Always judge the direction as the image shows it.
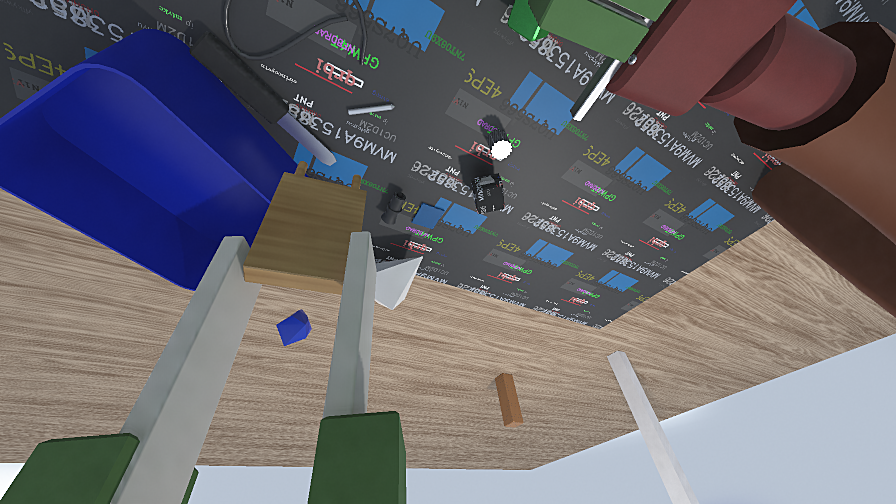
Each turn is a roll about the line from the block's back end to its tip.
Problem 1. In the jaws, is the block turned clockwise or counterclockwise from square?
Clockwise

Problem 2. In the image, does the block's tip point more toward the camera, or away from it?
Away
